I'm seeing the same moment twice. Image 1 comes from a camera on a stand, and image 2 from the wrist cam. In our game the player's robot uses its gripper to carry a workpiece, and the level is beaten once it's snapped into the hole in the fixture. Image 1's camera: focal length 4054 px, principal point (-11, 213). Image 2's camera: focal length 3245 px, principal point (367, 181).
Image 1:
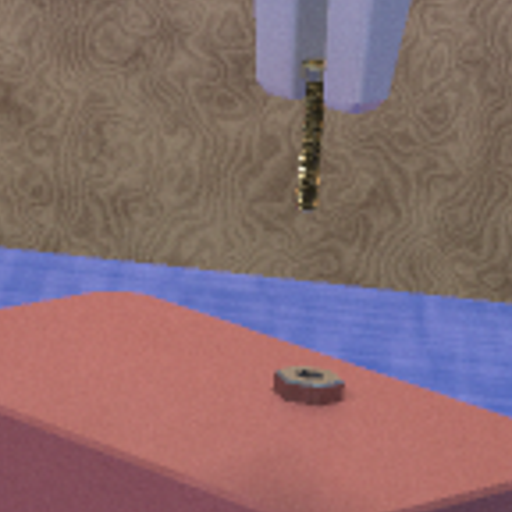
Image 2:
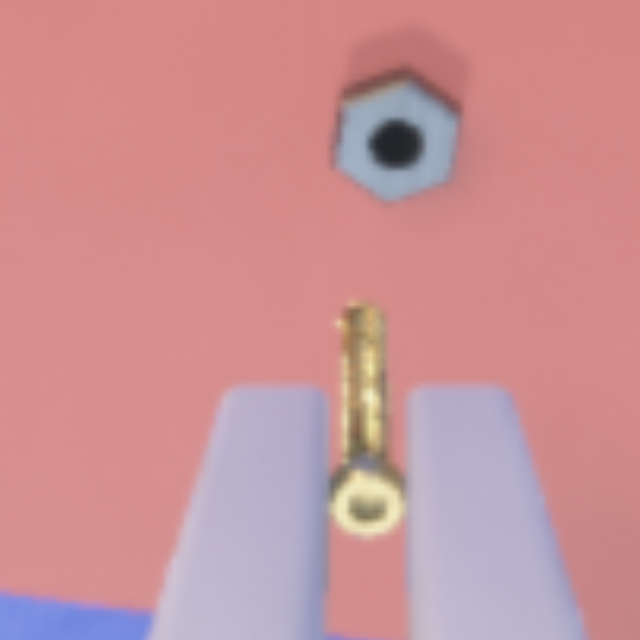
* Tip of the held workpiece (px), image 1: (306, 208)
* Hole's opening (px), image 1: (309, 374)
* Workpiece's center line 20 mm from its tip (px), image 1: (317, 72)
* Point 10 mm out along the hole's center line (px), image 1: (317, 307)
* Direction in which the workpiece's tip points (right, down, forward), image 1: [-0.05, 0.95, 0.32]
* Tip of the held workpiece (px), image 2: (363, 319)
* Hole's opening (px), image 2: (396, 145)
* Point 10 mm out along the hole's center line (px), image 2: (397, 202)
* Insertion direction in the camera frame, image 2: [0.00, -0.41, 0.91]
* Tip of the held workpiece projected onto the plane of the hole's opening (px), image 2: (363, 171)
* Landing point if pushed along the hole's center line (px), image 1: (288, 373)
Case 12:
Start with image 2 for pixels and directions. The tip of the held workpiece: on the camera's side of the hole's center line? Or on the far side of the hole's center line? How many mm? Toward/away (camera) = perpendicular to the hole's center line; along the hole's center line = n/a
Far side, 2 mm
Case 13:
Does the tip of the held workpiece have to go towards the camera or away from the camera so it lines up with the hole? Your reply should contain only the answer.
Towards
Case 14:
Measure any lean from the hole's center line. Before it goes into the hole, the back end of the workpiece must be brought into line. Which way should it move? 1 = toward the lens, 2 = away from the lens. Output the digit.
1
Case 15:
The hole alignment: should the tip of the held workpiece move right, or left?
Right
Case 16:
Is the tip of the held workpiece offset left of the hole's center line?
Yes
